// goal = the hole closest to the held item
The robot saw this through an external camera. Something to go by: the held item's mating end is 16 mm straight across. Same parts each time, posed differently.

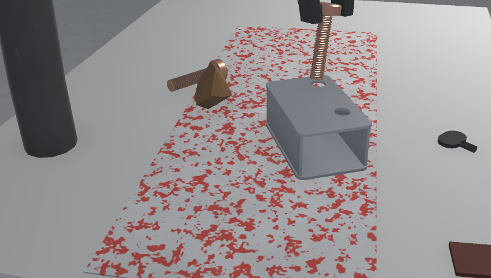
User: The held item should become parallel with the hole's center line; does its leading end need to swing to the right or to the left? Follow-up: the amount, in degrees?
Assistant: Right, 6°
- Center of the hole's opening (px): (318, 83)
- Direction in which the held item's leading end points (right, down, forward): [-0.11, 0.95, 0.30]
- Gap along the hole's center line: 7.8 mm

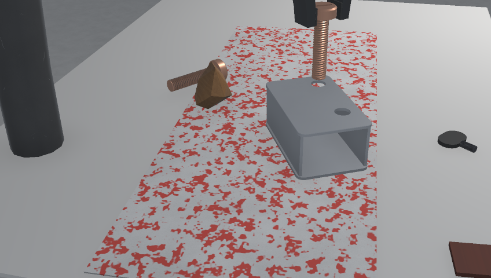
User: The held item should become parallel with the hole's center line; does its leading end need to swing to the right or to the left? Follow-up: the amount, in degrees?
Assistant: 0°
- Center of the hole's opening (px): (318, 83)
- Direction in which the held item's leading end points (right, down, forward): [0.02, 0.86, 0.51]
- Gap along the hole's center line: 7.6 mm

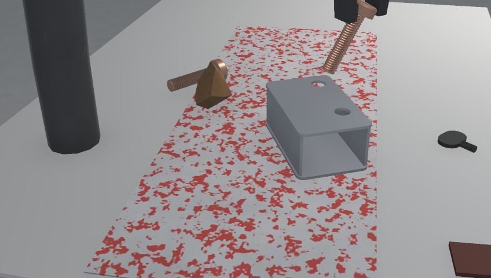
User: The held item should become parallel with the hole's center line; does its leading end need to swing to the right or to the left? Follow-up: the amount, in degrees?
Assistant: Right, 25°
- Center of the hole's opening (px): (318, 83)
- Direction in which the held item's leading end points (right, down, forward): [-0.42, 0.82, 0.38]
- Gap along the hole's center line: 16.7 mm

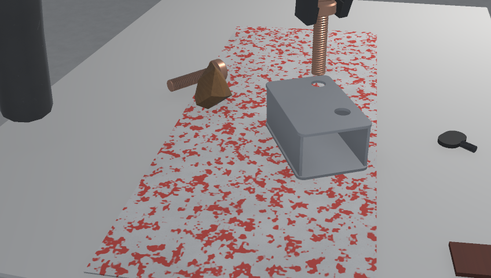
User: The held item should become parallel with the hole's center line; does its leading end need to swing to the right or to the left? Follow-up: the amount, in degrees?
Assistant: 0°
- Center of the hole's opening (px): (318, 83)
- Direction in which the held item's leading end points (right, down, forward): [0.02, 0.86, 0.51]
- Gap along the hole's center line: 10.7 mm

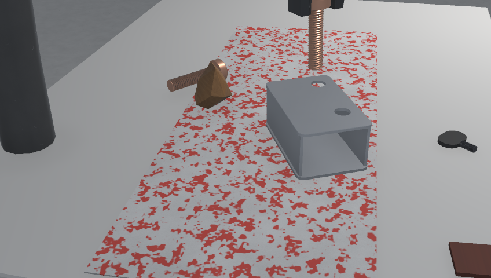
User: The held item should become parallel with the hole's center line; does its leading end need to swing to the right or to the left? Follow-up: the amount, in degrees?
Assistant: Left, 2°
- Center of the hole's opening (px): (318, 83)
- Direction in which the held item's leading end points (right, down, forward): [0.05, 0.85, 0.52]
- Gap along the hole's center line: 20.4 mm
